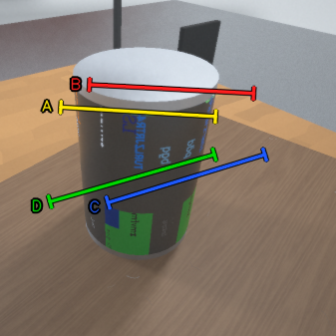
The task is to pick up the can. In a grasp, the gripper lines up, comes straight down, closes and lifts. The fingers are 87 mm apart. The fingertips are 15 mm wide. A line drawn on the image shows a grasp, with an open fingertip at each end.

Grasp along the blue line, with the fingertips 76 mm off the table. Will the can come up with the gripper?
No
